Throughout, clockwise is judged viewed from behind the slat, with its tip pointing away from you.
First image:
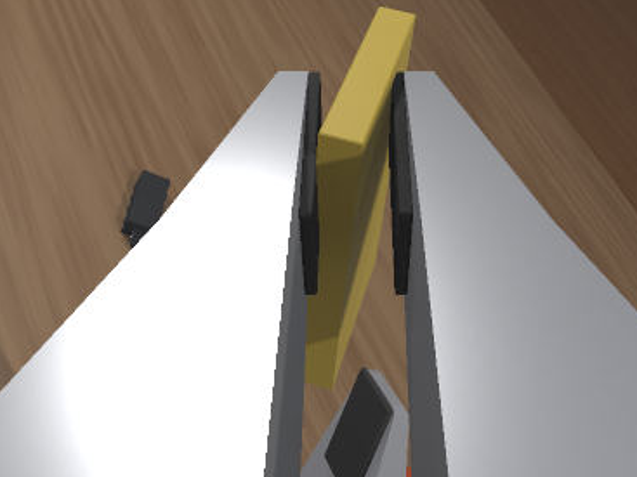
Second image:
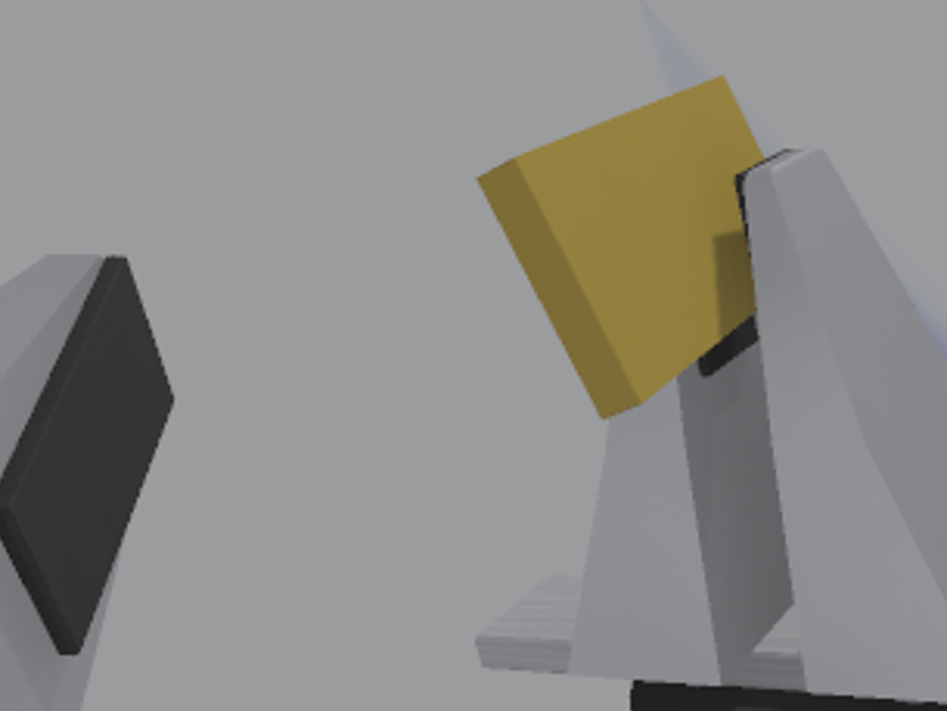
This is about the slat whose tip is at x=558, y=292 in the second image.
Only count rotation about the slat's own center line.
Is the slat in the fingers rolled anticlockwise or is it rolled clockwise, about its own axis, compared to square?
Clockwise
